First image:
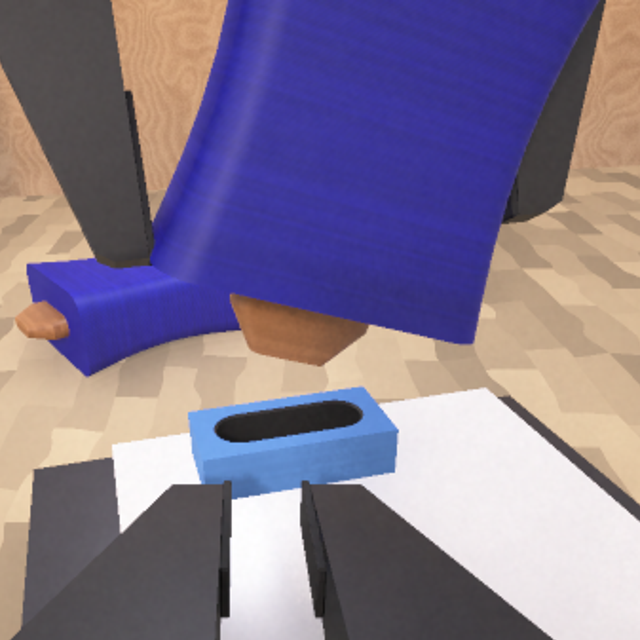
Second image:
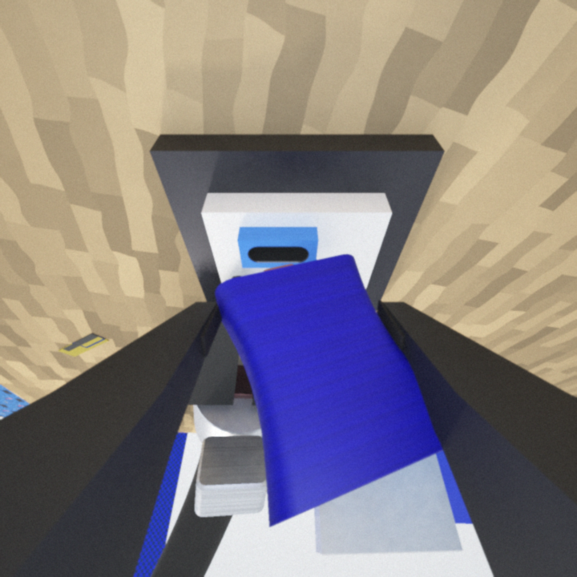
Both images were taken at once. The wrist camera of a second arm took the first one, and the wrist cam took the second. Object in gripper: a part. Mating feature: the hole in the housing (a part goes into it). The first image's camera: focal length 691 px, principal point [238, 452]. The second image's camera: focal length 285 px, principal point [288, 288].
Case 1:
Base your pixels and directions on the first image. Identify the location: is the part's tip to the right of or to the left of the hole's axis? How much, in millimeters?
Left, 0.3 mm
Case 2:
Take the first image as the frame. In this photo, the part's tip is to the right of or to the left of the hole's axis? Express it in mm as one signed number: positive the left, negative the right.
0.3
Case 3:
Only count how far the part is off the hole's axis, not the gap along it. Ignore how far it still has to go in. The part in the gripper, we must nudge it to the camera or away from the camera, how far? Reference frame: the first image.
To the camera, 2.6 mm.
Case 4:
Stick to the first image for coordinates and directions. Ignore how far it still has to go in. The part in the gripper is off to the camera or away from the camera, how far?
Away from the camera, 2.6 mm.
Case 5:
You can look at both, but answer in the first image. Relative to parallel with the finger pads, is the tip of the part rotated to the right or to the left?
Left
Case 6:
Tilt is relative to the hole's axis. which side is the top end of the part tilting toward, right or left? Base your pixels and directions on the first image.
right
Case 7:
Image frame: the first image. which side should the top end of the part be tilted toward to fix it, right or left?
left
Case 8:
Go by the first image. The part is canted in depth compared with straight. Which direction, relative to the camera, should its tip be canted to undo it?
Away from the camera
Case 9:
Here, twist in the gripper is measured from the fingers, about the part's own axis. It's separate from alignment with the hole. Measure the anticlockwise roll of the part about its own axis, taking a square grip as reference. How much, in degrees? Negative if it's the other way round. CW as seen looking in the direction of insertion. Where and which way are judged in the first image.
-3
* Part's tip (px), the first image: [286, 355]
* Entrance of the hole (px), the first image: [289, 420]
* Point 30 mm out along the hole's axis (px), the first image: [286, 247]
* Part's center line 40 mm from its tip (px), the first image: [369, 97]
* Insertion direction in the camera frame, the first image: [0.05, 0.84, 0.53]
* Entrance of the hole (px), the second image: [278, 254]
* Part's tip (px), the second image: [278, 270]
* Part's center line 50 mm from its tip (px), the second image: [330, 387]
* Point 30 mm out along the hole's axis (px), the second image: [276, 313]
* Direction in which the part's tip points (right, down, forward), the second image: [-0.33, -0.73, 0.60]
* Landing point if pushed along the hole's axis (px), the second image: [279, 250]
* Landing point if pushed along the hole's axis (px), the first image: [287, 413]
